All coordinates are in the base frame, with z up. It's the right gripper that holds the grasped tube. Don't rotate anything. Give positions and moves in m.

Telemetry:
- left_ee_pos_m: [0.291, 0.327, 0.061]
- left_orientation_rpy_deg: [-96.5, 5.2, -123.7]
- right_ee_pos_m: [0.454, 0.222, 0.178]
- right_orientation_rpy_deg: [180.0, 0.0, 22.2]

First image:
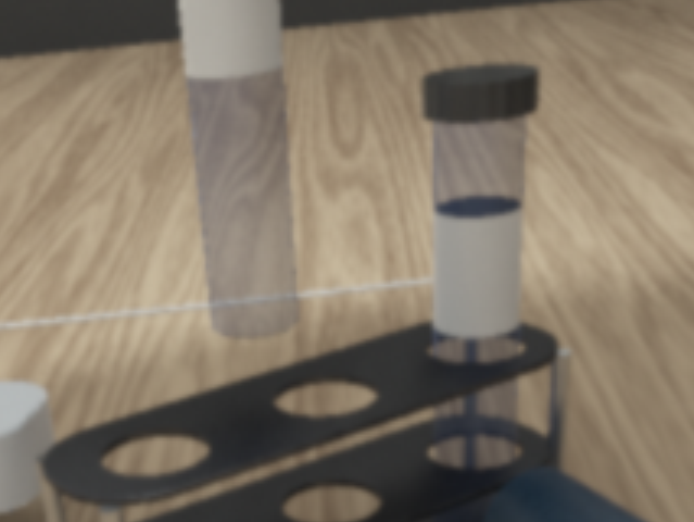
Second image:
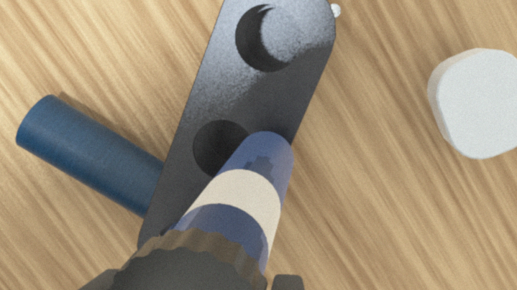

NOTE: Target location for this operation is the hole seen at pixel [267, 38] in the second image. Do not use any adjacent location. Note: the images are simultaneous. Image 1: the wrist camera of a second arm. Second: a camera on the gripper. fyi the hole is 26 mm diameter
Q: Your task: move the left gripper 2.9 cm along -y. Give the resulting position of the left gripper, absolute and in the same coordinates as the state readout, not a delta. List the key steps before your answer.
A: Now at [0.291, 0.327, 0.061]
Move by [0.000, -0.029, 0.000]
x: 0.291 + 0.000 = 0.291
y: 0.327 - 0.029 = 0.298
z: 0.061 + 0.000 = 0.061
Final answer: [0.291, 0.298, 0.061]
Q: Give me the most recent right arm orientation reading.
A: [180.0, 0.0, 22.2]
